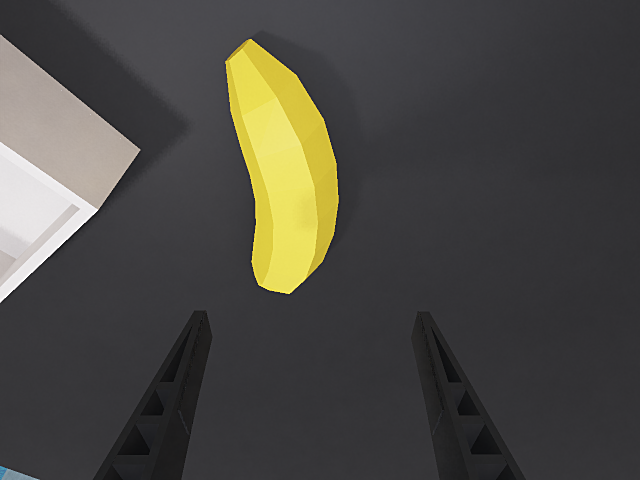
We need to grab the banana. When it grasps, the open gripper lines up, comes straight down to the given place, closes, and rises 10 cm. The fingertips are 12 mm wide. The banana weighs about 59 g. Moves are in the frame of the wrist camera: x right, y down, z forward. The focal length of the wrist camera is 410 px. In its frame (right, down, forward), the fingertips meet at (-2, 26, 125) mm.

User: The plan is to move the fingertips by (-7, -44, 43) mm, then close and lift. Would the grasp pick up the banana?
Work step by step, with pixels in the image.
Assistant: Open fingertips: (221, 193) and (373, 194)
Their height above the table: 11 mm
Way in: clear.
The fingers overlap it by 18 mm from their tips.
Width at the pads: 33 mm
Once gripped, the pads press on it head-on.
Weight: about 59 g
Center of mass: (287, 199), 4 mm horizontally from the middle of where it's gripped
The pads can hold that.
Answer: Yes.
